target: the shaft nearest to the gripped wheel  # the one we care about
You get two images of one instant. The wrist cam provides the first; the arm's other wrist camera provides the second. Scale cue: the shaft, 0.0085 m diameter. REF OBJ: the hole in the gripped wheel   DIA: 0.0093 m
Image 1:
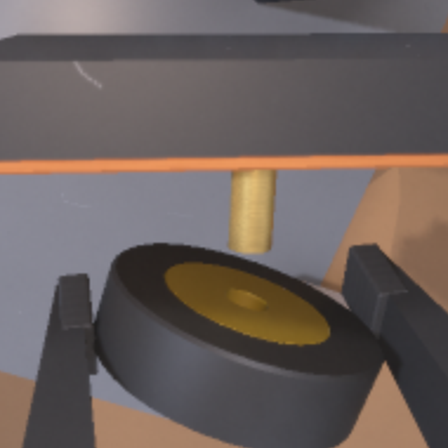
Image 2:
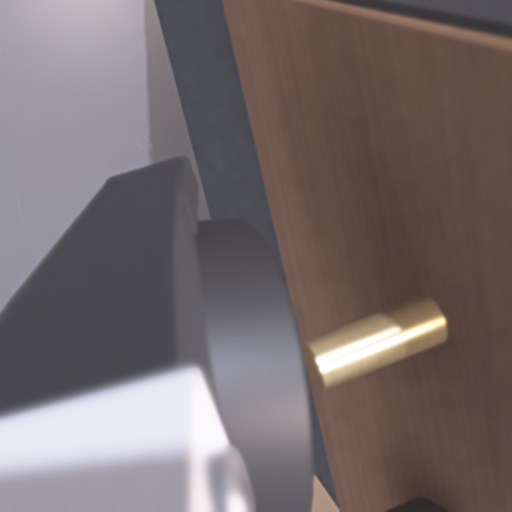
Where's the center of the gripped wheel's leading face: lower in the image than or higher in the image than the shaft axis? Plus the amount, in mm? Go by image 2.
0 mm

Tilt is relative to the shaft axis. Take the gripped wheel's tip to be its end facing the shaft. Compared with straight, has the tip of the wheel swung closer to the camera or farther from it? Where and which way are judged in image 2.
farther

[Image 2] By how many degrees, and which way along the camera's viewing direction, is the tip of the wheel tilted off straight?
7° away from the camera
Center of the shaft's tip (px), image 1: (249, 247)
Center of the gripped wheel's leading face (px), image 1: (246, 299)
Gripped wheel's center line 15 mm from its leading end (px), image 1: (223, 363)
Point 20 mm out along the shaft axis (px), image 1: (244, 339)
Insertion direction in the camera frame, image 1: [0.00, -0.95, -0.32]
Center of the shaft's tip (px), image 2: (312, 366)
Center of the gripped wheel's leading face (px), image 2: (252, 392)
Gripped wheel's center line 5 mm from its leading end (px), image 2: (222, 395)
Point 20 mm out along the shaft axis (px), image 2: (201, 411)
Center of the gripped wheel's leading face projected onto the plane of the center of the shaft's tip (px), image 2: (313, 367)
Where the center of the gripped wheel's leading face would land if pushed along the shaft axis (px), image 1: (249, 247)
